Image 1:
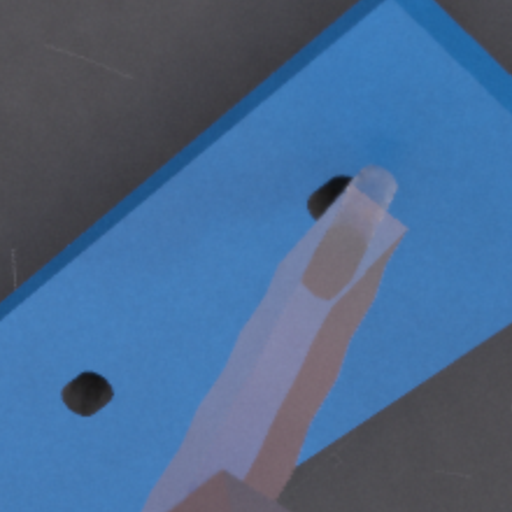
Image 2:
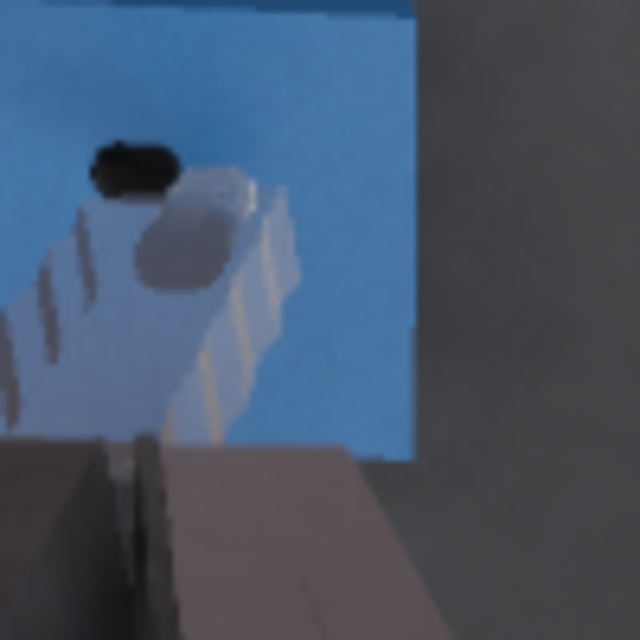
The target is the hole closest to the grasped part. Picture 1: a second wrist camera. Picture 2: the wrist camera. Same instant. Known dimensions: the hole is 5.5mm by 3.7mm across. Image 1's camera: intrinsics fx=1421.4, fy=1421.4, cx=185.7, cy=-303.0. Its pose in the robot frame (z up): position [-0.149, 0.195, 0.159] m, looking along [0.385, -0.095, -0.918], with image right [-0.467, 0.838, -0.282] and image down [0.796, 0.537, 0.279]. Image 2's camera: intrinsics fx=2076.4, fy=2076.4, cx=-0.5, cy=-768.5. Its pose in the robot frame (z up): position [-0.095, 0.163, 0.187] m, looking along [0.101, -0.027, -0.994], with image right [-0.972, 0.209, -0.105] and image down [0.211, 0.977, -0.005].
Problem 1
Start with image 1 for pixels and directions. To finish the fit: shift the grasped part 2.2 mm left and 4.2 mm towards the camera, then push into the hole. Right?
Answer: No. That move goes the wrong way. Tilt the grasped part's tail end 9° right and 9° towards the camera, pivoting on its tip. Roll it 12° clockwise, as seen from its tail end. Move the grasped part 2.2 mm left and 4.2 mm away from the camera. Then guide it straight in.
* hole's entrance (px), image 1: (337, 201)
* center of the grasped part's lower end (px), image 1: (372, 186)
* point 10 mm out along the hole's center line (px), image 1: (312, 284)
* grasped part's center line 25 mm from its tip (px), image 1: (236, 447)
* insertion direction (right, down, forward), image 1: [0.28, -0.28, 0.92]
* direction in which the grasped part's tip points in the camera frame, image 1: [0.45, -0.38, 0.81]
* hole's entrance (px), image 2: (136, 173)
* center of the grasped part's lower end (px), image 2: (216, 192)
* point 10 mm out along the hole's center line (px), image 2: (129, 254)
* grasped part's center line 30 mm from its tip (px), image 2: (70, 449)
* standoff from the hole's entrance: 2.3 mm
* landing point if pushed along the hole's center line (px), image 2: (216, 175)
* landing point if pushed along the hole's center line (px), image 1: (377, 169)
